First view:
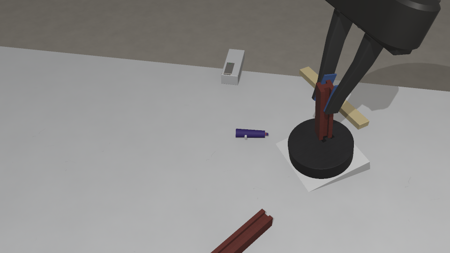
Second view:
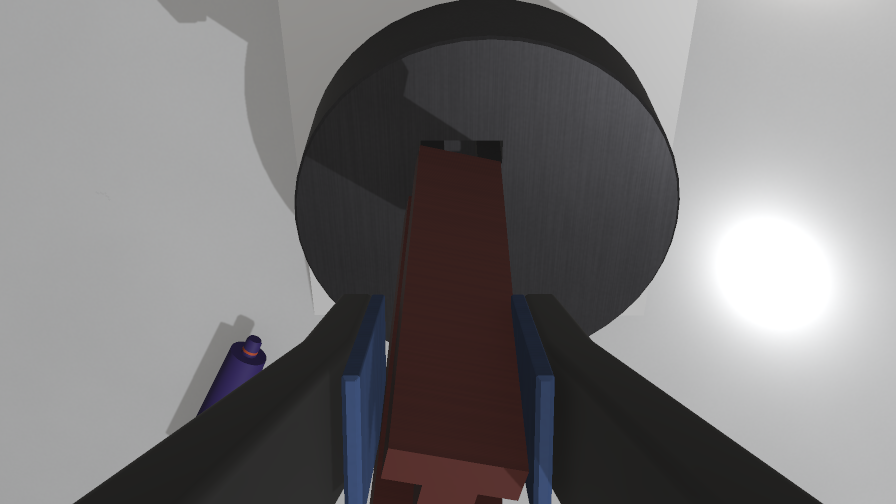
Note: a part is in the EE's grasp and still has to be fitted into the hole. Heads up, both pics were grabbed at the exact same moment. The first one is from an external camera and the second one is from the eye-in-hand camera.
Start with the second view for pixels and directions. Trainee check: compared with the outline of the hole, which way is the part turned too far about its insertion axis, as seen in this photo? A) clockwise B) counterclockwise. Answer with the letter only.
A
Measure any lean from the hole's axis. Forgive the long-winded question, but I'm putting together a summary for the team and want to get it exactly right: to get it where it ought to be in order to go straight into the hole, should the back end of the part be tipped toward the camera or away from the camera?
Away
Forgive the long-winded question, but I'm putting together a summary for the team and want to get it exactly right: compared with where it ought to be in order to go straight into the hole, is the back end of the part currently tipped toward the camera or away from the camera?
Toward
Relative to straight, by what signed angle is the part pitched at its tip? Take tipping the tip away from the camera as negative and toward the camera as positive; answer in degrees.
-3°
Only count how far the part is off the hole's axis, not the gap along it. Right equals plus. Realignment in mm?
1.9 mm
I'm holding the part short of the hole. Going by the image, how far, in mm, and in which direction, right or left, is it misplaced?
1.9 mm, left
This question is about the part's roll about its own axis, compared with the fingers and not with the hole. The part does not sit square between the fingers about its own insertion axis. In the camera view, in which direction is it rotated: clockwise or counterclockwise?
Clockwise
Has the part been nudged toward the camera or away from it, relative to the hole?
Away from it
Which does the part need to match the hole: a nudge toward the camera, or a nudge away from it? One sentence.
It needs a nudge toward the camera.
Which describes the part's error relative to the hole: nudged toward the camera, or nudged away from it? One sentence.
It's nudged away from the camera.
